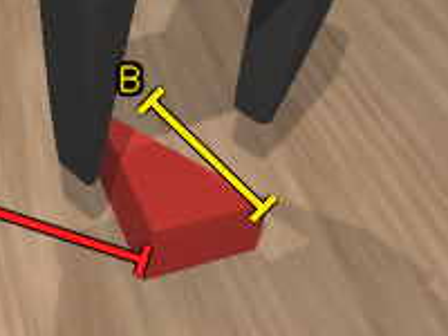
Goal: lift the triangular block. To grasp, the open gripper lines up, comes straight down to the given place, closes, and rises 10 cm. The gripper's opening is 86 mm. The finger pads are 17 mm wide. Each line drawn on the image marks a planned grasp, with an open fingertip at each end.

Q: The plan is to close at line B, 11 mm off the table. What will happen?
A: A finger hits the triangular block on the way in.
